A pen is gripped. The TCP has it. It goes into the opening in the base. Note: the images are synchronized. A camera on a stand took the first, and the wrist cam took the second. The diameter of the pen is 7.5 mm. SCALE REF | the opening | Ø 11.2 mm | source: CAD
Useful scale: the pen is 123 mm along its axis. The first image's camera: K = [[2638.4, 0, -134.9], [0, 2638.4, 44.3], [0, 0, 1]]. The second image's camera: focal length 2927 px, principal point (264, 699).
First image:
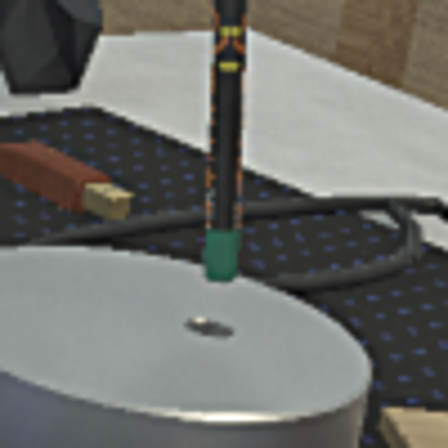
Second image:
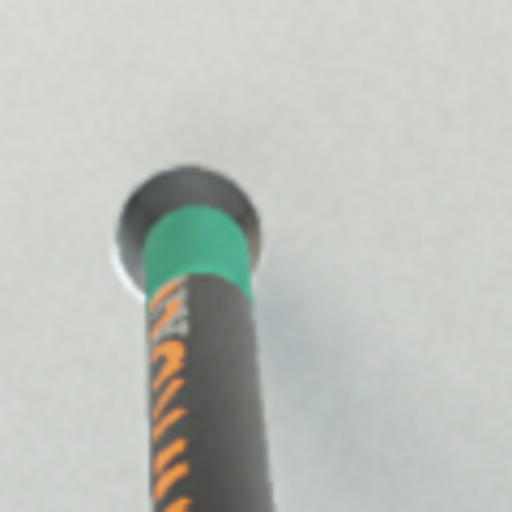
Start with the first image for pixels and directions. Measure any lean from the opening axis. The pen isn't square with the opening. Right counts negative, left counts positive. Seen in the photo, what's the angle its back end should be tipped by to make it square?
-8.1°
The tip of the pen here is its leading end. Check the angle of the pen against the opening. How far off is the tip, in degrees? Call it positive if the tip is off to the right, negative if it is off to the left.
+8.1°
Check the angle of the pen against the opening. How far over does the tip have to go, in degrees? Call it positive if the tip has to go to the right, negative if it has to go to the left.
-8.1°
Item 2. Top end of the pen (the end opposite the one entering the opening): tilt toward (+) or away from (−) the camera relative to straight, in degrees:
-6.8°
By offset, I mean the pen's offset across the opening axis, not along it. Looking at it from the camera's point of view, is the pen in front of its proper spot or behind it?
front
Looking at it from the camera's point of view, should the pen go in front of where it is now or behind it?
behind
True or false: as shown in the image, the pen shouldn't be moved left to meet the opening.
False
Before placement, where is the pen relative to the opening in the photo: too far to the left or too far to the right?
It's too far to the right.
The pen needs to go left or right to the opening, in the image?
Left
